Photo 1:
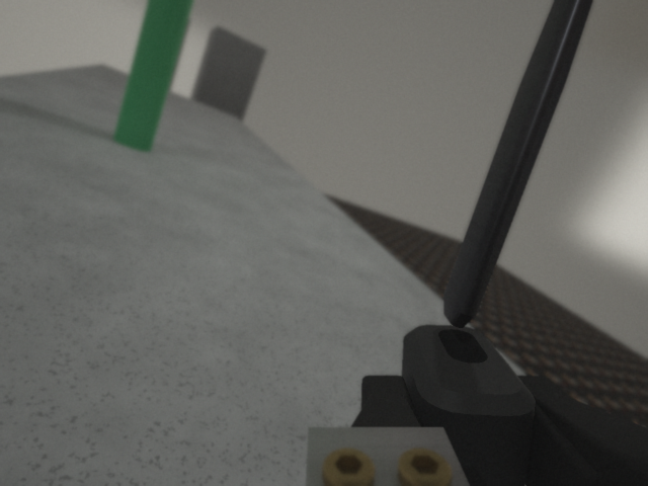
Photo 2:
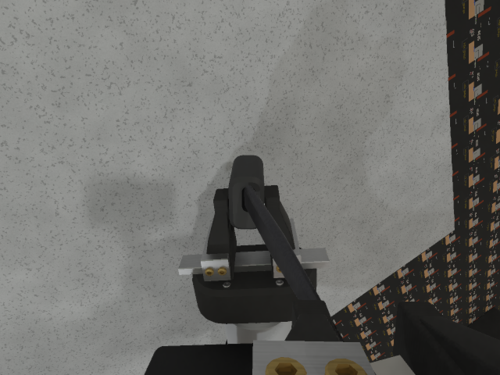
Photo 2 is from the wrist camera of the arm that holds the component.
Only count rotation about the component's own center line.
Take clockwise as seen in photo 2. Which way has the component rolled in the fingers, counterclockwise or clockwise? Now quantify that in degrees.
Counterclockwise, 1°
